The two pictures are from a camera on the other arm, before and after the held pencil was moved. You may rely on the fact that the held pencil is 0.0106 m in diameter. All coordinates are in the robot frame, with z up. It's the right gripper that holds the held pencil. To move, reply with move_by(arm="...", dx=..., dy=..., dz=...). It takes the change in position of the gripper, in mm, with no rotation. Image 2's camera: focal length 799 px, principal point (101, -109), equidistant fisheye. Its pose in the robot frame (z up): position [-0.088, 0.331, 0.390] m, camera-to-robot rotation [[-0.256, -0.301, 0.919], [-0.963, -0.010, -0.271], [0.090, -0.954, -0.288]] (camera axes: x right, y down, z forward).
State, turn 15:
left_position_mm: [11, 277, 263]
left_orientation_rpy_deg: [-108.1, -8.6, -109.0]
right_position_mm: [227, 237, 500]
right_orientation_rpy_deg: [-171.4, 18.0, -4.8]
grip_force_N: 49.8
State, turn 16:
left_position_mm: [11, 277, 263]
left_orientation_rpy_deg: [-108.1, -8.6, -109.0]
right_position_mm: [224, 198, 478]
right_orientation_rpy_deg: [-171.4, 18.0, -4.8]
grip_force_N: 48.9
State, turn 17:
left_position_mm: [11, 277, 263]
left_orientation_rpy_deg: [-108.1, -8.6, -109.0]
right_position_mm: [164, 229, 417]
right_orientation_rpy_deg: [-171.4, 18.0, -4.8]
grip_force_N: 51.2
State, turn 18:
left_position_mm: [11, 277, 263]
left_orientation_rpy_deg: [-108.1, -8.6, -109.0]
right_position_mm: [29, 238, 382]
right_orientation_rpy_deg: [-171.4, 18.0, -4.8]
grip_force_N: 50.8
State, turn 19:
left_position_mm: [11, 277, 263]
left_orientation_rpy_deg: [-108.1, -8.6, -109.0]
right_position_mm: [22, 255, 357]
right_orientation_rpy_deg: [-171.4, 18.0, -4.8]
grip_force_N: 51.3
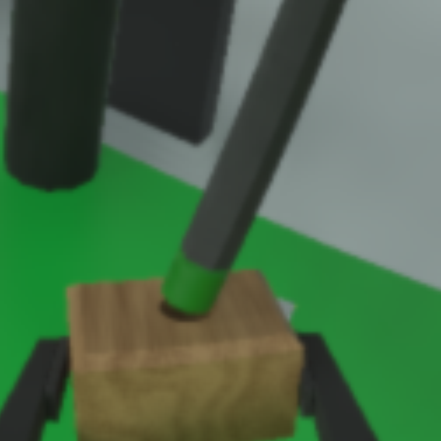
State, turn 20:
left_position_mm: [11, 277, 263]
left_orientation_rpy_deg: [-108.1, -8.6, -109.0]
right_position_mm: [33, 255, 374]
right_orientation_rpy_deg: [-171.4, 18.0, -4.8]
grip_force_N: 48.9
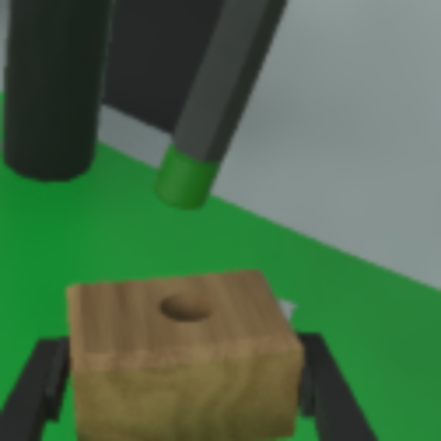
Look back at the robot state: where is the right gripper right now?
[33, 255, 374]
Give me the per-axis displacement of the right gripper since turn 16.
[-191, 57, -104]
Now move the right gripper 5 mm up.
move_by(arm="right", dx=0, dy=0, dz=5)
